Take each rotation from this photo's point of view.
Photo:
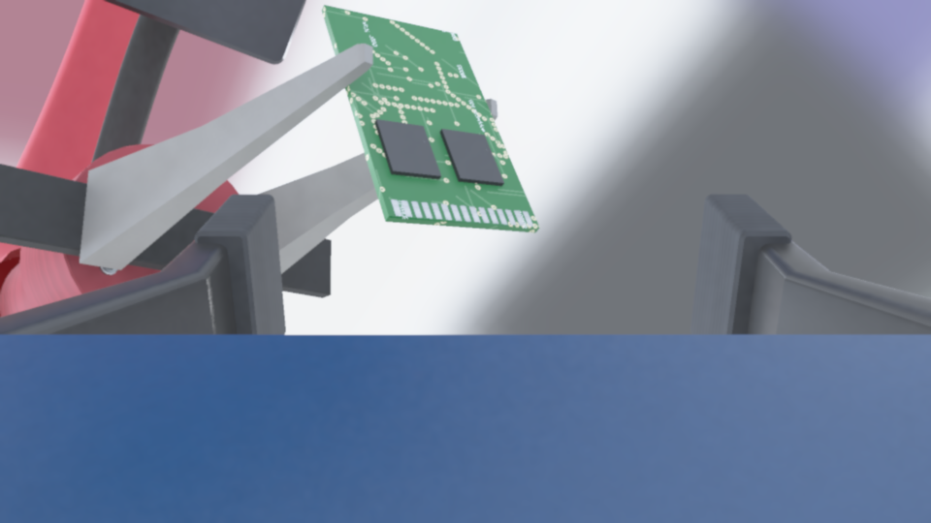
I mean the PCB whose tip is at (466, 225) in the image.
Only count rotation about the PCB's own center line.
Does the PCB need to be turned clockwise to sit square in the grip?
yes
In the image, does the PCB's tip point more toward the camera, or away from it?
toward
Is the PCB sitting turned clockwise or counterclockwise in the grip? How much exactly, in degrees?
counterclockwise, 13 deg
